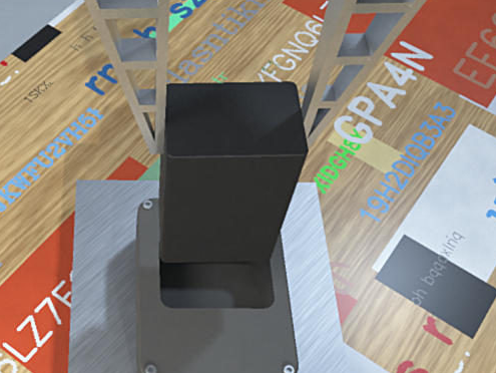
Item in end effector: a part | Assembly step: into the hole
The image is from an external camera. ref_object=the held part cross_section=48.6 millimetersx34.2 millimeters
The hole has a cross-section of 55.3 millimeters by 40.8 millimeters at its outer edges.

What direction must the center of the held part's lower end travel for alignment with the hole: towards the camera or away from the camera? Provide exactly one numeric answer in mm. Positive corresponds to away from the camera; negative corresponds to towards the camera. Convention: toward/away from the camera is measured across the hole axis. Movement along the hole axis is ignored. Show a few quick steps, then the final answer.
Tip at (213, 229), hole at (215, 270)
Gap along the axis ≈ 33.2 mm
Pushed straight in, it lands at (204, 265)
Its miss has a component of 2.7 px away from the camera
Scale that way ≈ 1.76 px/mm
Offset = 2.7 / 1.76 = 1.5 mm
Answer: -1.5
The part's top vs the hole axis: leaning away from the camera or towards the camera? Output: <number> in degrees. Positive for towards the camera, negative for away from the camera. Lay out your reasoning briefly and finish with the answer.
If it were straight, the part would be seen about 33° from end-on
It's seen about 33° from end-on
Its top leans 33 - 33 = 0°
Answer: 0
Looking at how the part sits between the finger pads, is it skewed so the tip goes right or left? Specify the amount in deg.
0°
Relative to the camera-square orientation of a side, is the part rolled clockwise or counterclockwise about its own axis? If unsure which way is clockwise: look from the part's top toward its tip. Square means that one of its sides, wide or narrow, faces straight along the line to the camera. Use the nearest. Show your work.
Across its tip, its midline runs from (159, 230) to (267, 228)
Square to the camera, that would run from (160, 219) to (267, 238)
So it's rolled about 13° counterclockwise
Answer: Counterclockwise
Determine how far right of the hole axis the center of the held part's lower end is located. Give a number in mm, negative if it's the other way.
-5.9
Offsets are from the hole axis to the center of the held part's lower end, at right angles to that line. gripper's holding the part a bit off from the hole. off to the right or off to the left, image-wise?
to the left
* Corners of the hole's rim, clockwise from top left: (158, 235), (266, 236), (275, 308), (160, 308)
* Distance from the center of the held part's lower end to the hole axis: 6.1 mm
